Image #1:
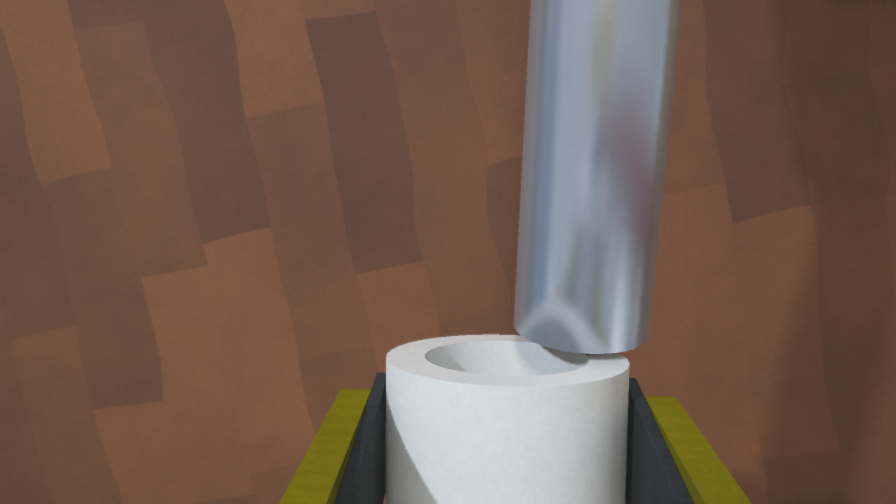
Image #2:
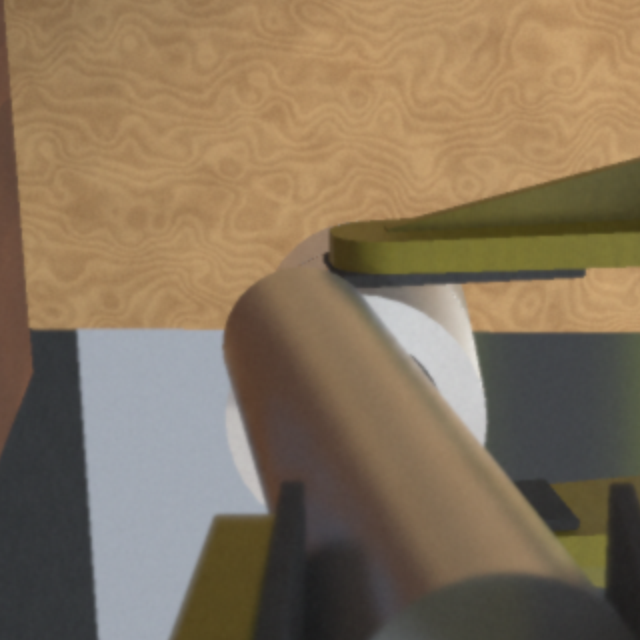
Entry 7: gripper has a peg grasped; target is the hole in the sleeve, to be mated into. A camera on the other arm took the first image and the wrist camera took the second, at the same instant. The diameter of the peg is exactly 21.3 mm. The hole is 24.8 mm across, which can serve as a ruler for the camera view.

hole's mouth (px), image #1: (506, 356)
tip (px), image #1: (580, 327)
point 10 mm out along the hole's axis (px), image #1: (507, 290)
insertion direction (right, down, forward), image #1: [-0.01, 1.00, 0.07]
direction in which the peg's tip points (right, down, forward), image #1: [-0.03, 0.97, 0.26]
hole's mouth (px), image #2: (355, 421)
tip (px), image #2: (300, 344)
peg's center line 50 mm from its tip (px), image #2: (360, 459)
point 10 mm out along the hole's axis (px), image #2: (353, 445)
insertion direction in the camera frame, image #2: [0.05, -0.21, 0.98]
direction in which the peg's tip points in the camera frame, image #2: [-0.13, -0.18, 0.97]
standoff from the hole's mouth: 3 mm
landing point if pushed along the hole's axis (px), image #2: (302, 337)
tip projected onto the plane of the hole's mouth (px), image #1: (579, 348)

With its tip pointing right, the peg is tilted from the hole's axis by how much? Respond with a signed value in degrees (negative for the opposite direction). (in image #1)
-2.3

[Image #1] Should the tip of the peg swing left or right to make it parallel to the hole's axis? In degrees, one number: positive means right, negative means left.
+2.3

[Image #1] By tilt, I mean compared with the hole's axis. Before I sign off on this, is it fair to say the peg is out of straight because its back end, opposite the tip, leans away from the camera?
No

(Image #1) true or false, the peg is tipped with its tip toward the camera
false

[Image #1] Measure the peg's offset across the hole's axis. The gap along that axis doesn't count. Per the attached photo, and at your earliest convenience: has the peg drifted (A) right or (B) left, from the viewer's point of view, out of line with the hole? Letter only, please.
A

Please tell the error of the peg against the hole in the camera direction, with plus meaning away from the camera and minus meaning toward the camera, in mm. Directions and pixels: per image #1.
+8 mm

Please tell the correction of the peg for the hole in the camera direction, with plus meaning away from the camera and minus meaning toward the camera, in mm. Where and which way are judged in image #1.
-8 mm
